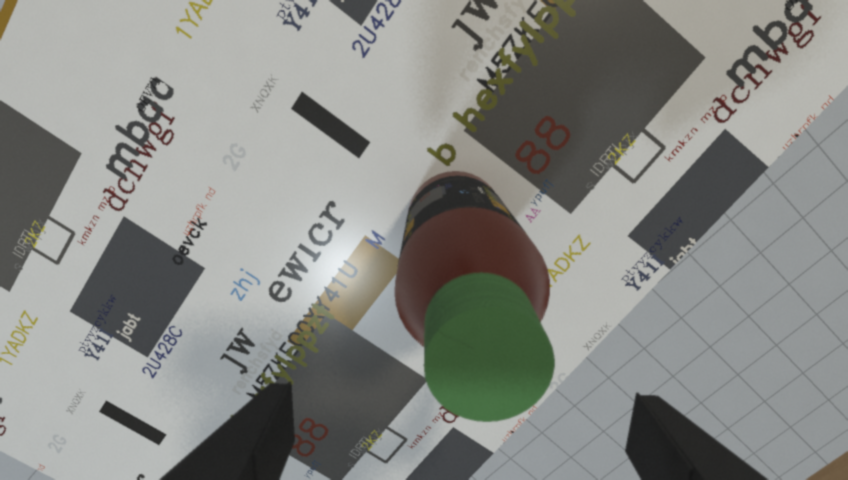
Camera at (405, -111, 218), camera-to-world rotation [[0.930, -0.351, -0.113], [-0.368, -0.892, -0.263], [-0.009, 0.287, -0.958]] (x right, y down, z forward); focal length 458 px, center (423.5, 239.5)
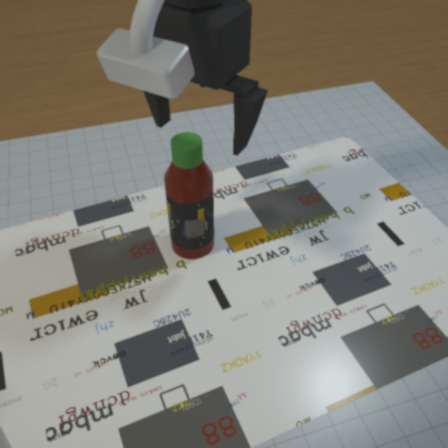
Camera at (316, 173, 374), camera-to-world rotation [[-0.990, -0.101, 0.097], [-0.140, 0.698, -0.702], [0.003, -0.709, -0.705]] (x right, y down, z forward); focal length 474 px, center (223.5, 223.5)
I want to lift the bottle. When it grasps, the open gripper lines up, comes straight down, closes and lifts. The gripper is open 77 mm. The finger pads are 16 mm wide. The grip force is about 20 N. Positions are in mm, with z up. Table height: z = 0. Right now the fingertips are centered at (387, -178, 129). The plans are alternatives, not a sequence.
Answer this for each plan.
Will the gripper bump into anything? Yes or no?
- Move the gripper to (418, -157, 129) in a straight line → No
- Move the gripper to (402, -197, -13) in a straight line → Yes
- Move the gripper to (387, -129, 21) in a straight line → Yes
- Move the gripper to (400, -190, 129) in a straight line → No
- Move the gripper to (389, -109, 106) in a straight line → No
